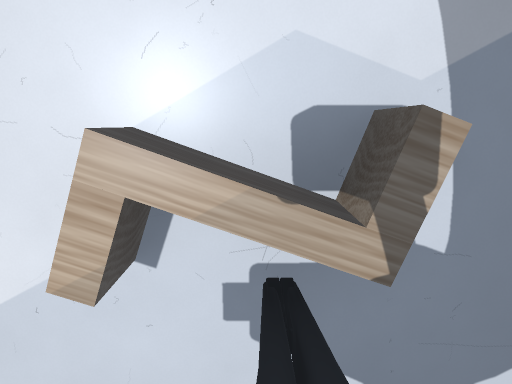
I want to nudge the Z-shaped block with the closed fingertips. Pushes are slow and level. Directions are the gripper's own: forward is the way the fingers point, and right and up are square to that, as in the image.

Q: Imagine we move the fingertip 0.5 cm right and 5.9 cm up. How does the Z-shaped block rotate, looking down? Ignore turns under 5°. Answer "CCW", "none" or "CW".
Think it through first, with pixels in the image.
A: The push goes from (279, 286) to (297, 130).
In the image, it goes mostly up.
The center of mass is at (248, 198).
The push's line passes right of the center of mass.
Pushing up, right of the center of mass, turns it counterclockwise.
Answer: CCW
